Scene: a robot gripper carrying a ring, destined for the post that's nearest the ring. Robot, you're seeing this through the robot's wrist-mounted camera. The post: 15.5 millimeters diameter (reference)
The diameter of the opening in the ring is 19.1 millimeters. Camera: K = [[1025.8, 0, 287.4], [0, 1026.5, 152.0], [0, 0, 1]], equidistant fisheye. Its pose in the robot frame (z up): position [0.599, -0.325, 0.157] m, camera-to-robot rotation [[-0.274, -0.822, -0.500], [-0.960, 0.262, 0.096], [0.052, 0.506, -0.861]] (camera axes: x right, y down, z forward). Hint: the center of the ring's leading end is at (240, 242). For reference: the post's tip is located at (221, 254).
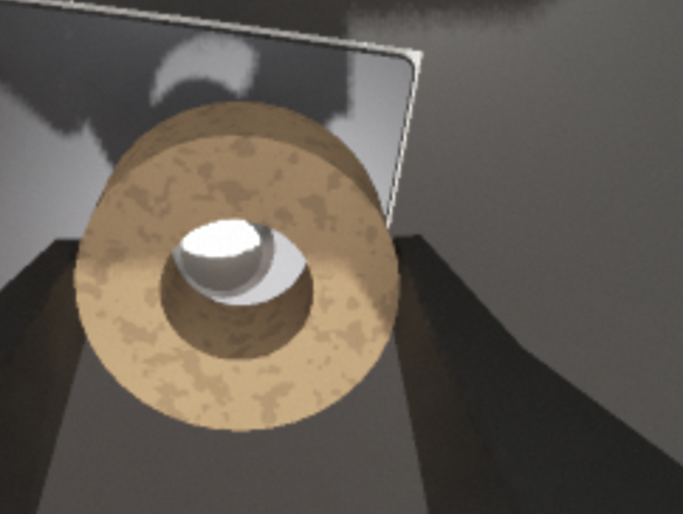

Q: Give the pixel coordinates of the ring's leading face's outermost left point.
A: (98, 256)

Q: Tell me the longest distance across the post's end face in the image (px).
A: 81 px

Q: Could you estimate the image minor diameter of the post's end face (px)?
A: 75 px

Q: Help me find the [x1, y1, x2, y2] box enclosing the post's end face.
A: [181, 215, 261, 291]

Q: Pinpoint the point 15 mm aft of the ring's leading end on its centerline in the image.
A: (236, 288)

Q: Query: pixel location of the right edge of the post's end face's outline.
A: (261, 248)

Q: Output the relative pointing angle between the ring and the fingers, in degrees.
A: 0.0 degrees

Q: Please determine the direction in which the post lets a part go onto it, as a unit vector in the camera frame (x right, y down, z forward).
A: [-0.10, -0.26, 0.96]

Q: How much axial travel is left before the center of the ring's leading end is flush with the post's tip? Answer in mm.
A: 2.9 mm

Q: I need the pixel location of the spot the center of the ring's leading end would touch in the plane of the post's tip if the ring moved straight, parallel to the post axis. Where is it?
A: (239, 235)

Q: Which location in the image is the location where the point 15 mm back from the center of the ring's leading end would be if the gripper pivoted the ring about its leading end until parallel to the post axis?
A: (246, 283)

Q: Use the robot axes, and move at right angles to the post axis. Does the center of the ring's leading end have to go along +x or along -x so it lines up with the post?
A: -x

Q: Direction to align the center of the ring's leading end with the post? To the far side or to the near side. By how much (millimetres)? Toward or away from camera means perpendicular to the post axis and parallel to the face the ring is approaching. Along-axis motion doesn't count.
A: Far side, 2.4 mm

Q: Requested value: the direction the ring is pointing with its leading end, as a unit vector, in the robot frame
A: [-0.23, 0.03, -0.97]

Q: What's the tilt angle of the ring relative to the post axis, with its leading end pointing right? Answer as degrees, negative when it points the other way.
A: 5.0

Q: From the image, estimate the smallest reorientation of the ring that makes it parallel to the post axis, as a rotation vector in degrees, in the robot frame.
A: [5, 1, -1]

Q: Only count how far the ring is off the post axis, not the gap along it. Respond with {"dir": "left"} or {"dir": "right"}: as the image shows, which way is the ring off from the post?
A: {"dir": "right"}

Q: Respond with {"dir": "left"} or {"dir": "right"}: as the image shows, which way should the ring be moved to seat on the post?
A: {"dir": "left"}

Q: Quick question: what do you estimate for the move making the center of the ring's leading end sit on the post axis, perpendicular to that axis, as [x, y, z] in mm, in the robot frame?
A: [-1.7, 3.1, 0.8]
